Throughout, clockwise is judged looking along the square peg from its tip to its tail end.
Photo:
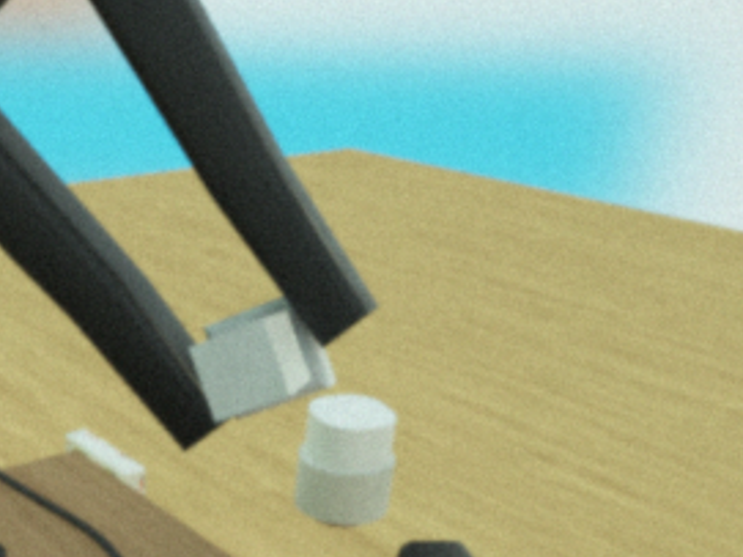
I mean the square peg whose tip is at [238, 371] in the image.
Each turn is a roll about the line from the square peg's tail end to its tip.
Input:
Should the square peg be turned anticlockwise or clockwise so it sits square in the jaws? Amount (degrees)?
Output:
Anticlockwise, 17°
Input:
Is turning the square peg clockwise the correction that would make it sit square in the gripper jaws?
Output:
No
